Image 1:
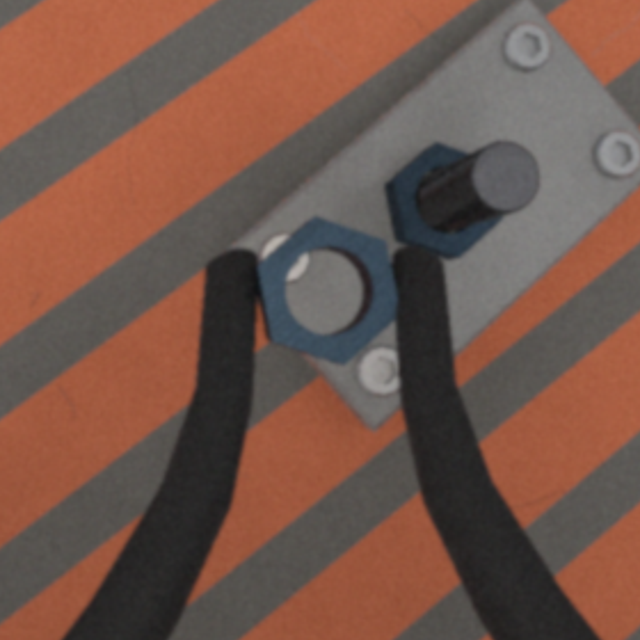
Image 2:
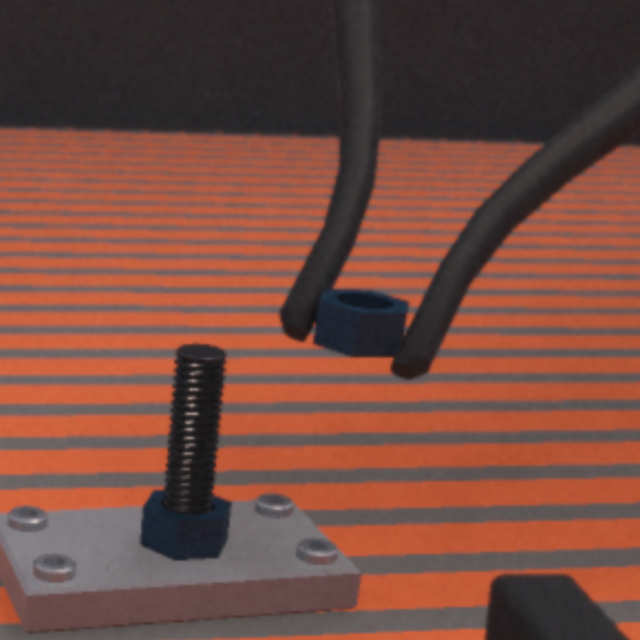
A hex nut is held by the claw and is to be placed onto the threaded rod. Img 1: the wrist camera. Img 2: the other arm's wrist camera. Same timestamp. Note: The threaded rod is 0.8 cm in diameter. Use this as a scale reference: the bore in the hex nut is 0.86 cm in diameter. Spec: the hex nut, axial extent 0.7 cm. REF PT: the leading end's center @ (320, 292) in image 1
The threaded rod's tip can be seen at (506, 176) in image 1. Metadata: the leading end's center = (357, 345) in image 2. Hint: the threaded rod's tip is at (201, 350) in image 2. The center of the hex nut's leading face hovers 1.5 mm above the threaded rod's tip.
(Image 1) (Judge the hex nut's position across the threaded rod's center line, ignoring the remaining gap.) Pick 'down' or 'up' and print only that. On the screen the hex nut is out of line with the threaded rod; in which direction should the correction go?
up
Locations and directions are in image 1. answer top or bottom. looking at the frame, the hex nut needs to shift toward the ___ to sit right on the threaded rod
top
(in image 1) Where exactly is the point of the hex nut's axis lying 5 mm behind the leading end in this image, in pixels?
(327, 290)
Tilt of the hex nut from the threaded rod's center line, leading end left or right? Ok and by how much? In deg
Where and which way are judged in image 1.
2 deg right
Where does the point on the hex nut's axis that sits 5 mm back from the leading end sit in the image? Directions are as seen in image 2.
(363, 312)
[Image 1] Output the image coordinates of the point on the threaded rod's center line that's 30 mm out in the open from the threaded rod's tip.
(607, 136)
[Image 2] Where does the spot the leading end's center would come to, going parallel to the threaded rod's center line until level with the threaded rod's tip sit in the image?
(356, 355)
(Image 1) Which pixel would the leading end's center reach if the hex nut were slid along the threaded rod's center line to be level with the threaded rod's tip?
(318, 292)
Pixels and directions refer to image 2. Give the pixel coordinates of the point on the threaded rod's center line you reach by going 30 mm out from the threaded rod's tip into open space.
(220, 143)
